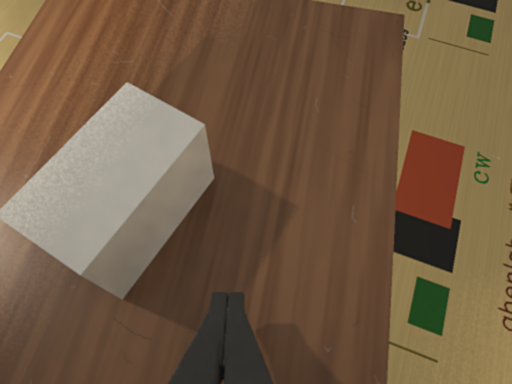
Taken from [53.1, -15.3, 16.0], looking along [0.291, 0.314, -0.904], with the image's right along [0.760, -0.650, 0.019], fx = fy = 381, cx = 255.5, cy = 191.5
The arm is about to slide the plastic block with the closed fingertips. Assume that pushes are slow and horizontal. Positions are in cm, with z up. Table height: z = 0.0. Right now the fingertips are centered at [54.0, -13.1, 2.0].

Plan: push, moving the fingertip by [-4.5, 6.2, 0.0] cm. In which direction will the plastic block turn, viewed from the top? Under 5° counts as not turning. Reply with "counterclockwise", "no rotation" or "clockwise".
clockwise
